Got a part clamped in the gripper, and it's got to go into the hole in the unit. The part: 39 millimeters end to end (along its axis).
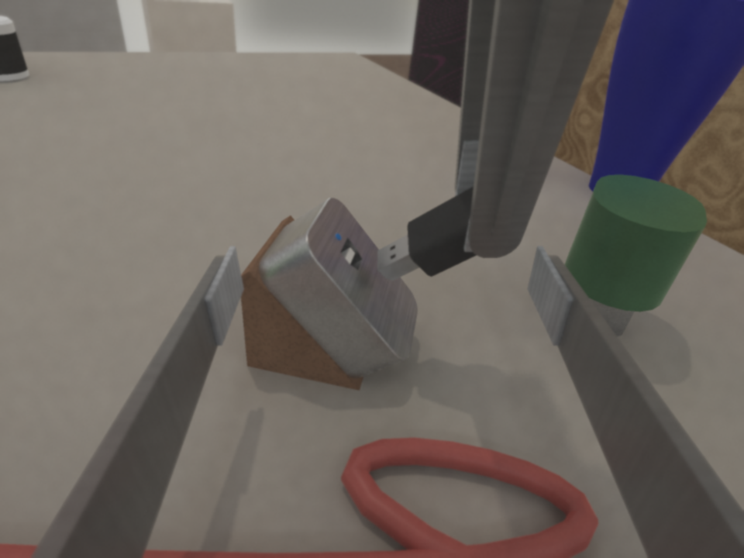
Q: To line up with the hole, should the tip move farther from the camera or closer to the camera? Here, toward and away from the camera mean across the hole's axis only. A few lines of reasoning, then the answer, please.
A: Tip at [384, 267], hole at [352, 254]
Gap along the axis ≈ 3.9 mm
Pushed straight in, it lands at [373, 272]
Its miss has a component of 10.7 px farther from the camera
Scale that way ≈ 1.61 px/mm
Offset = 10.7 / 1.61 = 6.6 mm
Final answer: closer

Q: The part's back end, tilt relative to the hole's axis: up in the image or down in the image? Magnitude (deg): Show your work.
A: Tip at [384, 267]
20 mm back along its center line: [443, 237]
If it were straight, that would be at [443, 237]
The difference has a component of 0.0 px down in the image
At about 3.65 px/mm, that's 0.0 / 3.65 = 0.0 mm
Its back end leans asin(0.0 / 20) = 0° that way
Final answer: 0 deg

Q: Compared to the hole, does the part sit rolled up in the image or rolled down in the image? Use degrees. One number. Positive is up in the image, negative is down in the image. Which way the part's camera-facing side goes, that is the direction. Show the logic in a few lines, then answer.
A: Across its tip, its midline runs from [376, 260] to [391, 274]
Matched to the hole, that would run from [377, 258] to [391, 276]
So it's rolled about 17° down in the image
Final answer: -17
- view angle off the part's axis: 64 deg
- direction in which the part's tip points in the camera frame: [-0.79, 0.40, 0.47]
